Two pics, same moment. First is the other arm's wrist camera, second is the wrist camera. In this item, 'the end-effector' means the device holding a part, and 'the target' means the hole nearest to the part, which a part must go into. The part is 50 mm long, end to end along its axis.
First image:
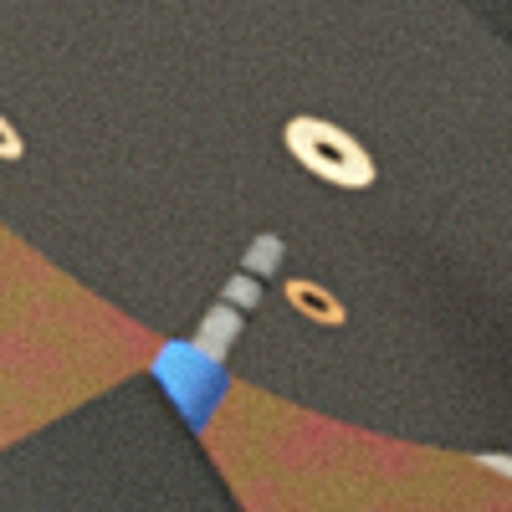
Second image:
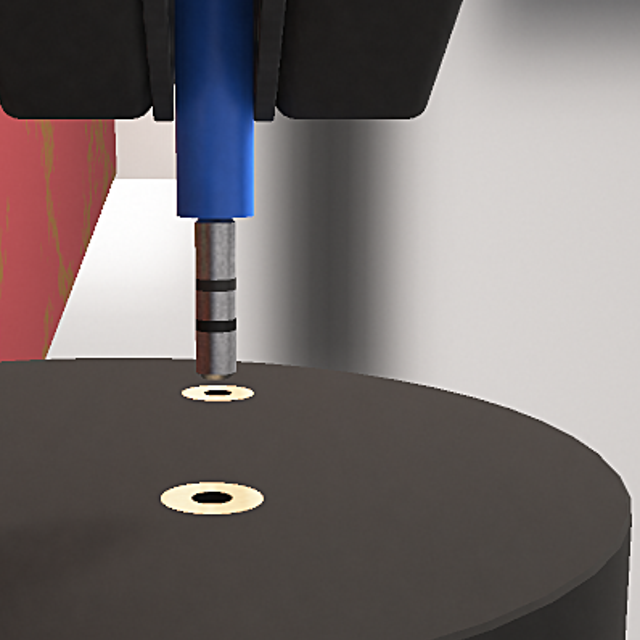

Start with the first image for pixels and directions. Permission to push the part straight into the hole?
Yes. It's lined up and straight, so slide it straight in.
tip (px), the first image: (276, 242)
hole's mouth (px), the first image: (329, 152)
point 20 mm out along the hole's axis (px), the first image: (224, 319)
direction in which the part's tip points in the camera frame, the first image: [0.48, -0.71, 0.52]
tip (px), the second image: (216, 377)
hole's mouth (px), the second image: (212, 498)
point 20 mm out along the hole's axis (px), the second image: (211, 274)
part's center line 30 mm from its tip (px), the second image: (214, 23)
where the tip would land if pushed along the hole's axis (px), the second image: (216, 499)
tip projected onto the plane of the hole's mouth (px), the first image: (333, 152)
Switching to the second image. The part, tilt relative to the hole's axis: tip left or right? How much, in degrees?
0°
